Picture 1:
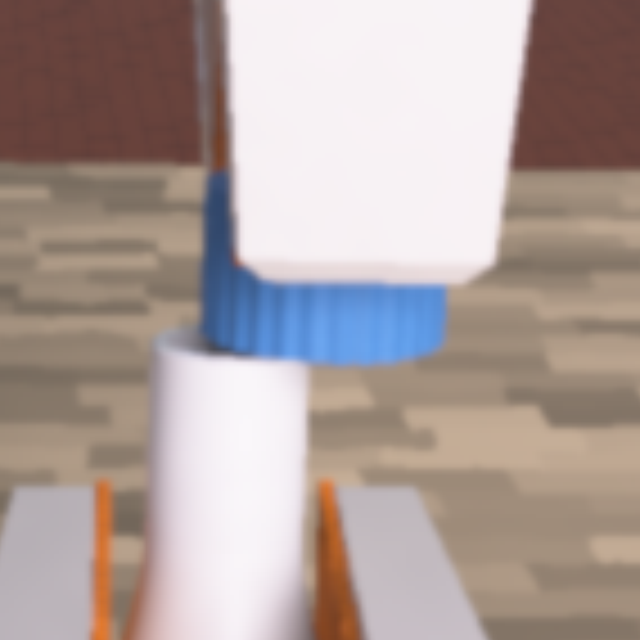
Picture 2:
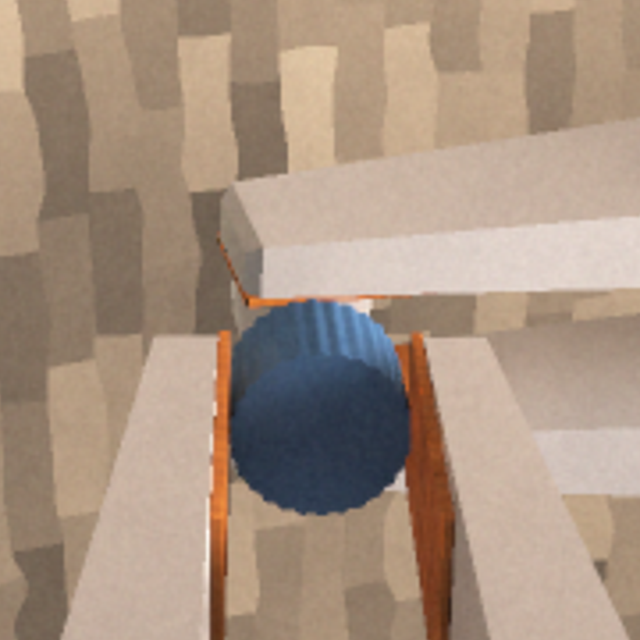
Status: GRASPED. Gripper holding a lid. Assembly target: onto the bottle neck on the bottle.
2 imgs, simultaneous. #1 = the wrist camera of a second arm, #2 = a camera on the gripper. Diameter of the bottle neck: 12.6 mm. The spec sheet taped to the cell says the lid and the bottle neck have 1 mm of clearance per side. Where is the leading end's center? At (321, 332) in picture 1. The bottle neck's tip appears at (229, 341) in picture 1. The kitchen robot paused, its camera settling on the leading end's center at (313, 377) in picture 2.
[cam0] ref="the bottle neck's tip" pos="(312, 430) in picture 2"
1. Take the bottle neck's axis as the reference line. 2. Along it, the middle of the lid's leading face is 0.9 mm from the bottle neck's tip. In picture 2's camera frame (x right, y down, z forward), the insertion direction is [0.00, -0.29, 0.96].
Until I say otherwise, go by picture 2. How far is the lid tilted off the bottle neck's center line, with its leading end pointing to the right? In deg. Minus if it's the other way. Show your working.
Leading end at (313, 377)
10 mm back along its center line: (319, 425)
If it were straight, that would be at (317, 425)
The difference has a component of 2.5 px to the right
At about 9.48 px/mm, that's 2.5 / 9.48 = 0.3 mm
Its rear end leans asin(0.3 / 10) = 2° that way, so its leading end points to the left
=> -2

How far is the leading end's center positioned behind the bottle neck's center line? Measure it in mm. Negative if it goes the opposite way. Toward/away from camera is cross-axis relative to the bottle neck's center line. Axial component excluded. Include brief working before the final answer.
Picture 2: leading end at (313, 377), bottle neck at (312, 430)
Picture 1: leading end at (321, 332), bottle neck at (229, 341)
Let g be the gap along the axis, d the offset away from picture 2's camera, and s the offset to the right in picture 2
s ≈ 0.6 mm
In picture 2 it looks -5.7 mm out along the axis: 0.52 g + 0.85 d = -5.7
In picture 1 it looks 1.0 mm out along the axis: 0.97 g - 0.04 d - 0.22 s = 1.0
Solving: g = 0.9 mm, d = -7.2 mm
=> -7.2
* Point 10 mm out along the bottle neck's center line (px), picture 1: (234, 217)
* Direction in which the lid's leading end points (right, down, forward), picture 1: [-0.03, 0.99, 0.13]
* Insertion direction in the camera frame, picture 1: [-0.03, 0.99, 0.10]
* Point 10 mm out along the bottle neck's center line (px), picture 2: (316, 481)
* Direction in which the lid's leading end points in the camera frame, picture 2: [-0.03, -0.29, 0.96]
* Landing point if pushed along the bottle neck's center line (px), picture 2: (312, 373)
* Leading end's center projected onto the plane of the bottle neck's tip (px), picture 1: (320, 343)
